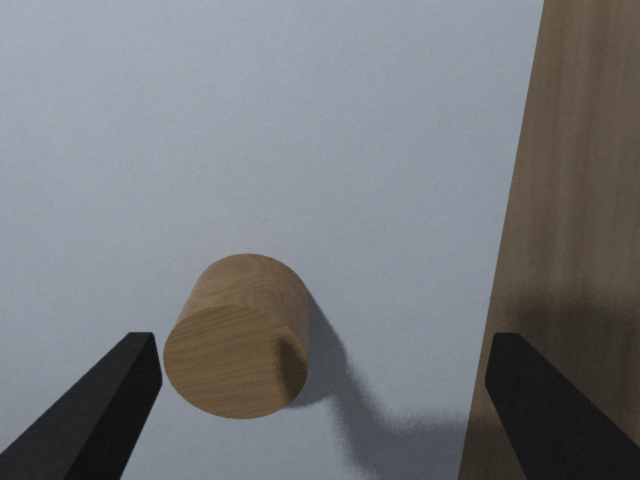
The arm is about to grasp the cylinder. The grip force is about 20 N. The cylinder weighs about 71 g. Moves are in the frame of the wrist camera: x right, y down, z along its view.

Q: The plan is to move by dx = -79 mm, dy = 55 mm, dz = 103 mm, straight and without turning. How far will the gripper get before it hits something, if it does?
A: About 120 mm
